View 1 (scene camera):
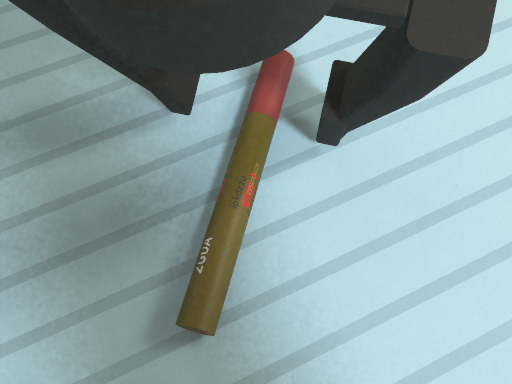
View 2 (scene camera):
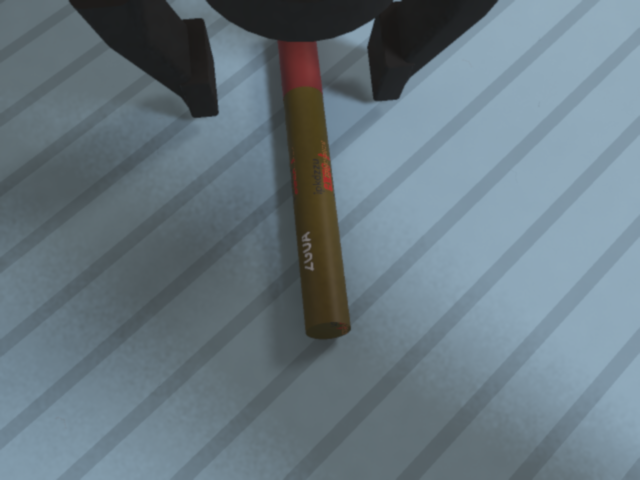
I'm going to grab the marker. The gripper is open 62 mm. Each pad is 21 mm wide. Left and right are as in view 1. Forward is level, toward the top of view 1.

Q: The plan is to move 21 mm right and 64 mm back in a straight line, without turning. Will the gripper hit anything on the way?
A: Yes
